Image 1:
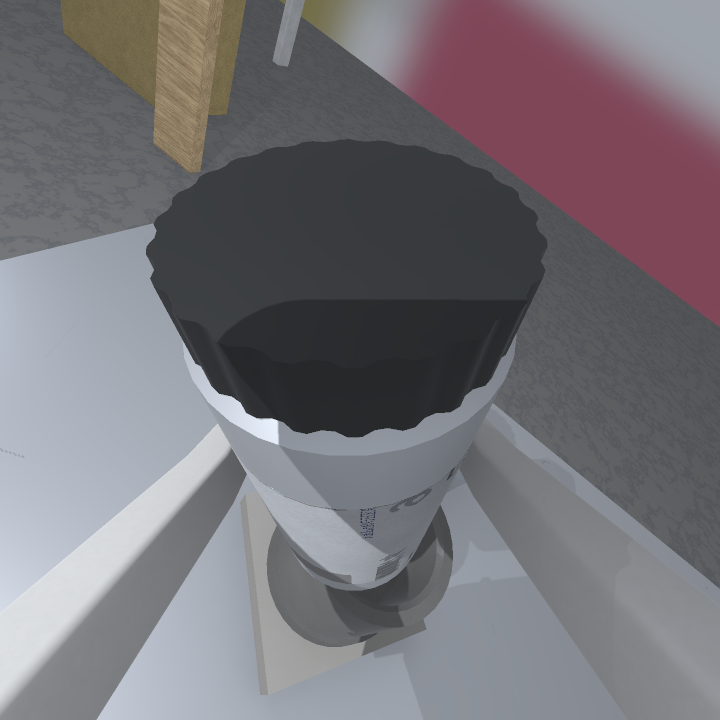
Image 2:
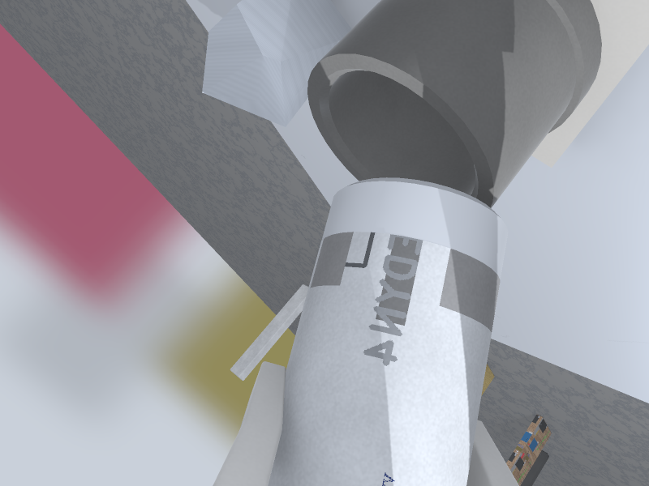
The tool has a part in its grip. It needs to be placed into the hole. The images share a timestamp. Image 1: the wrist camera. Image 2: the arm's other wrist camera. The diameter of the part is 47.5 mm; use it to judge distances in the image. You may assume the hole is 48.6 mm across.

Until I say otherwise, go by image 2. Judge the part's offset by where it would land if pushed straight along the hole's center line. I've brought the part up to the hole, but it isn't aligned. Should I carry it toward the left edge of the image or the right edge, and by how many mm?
The left edge, 16.8 mm
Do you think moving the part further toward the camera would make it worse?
No
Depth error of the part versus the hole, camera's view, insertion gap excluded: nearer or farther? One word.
farther
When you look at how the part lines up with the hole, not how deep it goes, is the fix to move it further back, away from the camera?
No
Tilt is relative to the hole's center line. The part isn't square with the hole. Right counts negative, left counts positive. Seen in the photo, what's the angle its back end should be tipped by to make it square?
25°
